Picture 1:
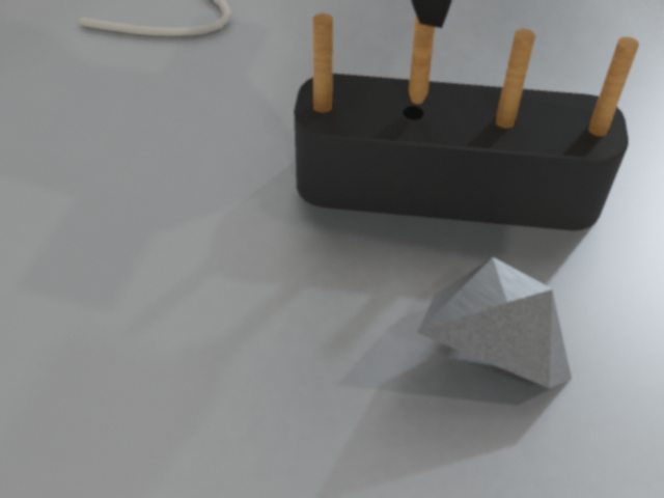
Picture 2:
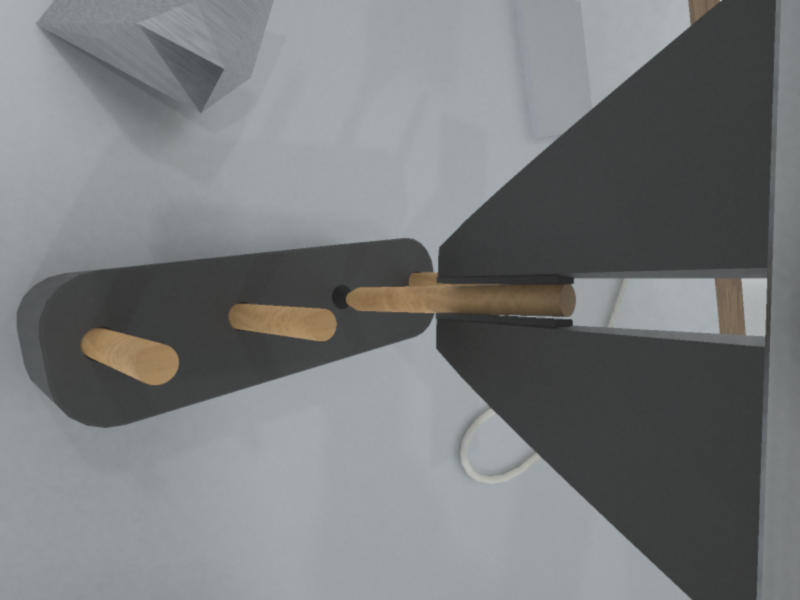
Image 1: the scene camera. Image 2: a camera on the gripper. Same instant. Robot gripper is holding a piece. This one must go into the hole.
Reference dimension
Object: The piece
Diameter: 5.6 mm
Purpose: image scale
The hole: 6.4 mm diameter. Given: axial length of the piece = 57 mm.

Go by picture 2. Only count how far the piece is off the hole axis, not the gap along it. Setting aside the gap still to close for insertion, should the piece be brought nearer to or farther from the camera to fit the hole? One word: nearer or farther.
farther

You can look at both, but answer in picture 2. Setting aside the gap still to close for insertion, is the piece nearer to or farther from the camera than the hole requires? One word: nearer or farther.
nearer
